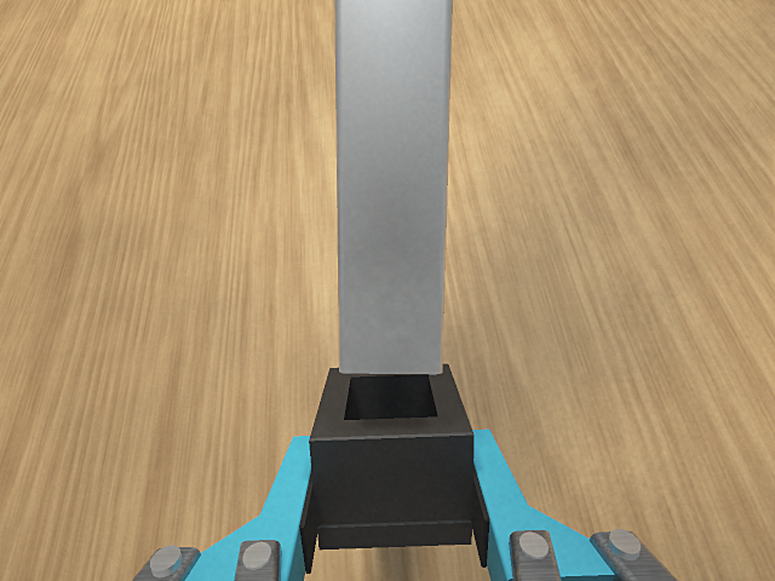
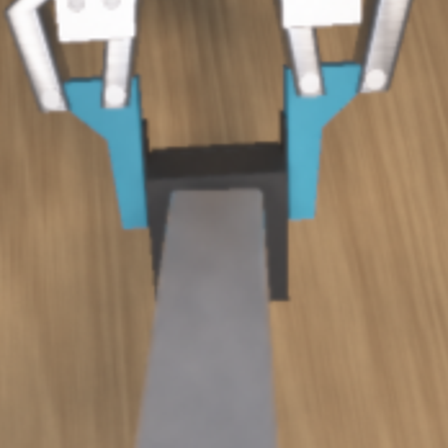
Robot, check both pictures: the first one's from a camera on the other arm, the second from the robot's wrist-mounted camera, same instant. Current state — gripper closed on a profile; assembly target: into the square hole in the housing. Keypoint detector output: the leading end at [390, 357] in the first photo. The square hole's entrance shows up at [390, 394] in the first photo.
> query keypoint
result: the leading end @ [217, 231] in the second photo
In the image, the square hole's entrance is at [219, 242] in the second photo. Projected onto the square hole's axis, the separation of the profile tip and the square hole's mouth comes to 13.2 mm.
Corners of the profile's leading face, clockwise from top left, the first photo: [348, 343], [433, 344], [443, 374], [337, 373]
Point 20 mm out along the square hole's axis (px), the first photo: [387, 315]
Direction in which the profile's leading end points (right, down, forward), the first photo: [-0.01, 0.99, 0.15]
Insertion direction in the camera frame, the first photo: [0.03, 0.97, 0.25]
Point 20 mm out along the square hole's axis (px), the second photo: [221, 275]
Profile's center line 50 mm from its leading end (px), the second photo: [212, 359]
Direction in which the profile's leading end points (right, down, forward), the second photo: [0.05, -0.53, 0.84]
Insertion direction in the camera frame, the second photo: [0.02, -0.44, 0.90]
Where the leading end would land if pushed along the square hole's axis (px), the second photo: [216, 211]
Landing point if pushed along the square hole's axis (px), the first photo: [392, 412]
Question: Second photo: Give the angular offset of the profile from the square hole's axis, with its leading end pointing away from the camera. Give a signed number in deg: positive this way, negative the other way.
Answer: -6
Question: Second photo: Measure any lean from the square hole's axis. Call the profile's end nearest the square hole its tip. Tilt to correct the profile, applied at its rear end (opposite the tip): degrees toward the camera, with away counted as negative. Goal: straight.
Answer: 6°
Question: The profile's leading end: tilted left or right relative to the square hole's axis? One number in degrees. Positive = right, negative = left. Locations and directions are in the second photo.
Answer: 2
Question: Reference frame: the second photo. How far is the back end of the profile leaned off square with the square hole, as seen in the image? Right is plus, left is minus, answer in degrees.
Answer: -2°
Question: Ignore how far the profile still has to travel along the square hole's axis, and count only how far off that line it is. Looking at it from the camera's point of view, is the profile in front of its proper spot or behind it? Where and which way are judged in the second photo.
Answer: front
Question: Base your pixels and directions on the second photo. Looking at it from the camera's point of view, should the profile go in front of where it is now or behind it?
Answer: behind
